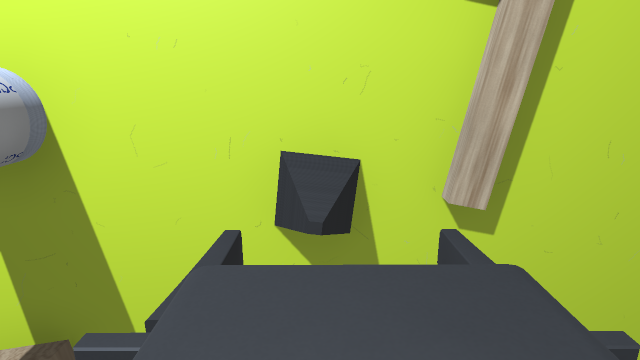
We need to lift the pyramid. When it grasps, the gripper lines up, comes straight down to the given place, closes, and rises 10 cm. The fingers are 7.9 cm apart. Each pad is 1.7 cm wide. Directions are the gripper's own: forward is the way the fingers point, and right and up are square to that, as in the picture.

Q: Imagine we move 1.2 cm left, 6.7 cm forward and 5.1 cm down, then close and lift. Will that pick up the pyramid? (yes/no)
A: no

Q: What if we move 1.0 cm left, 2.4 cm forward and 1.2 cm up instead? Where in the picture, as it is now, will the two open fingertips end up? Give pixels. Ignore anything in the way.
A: [228, 200] and [401, 200]

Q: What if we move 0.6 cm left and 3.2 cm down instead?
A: [232, 316] and [418, 315]
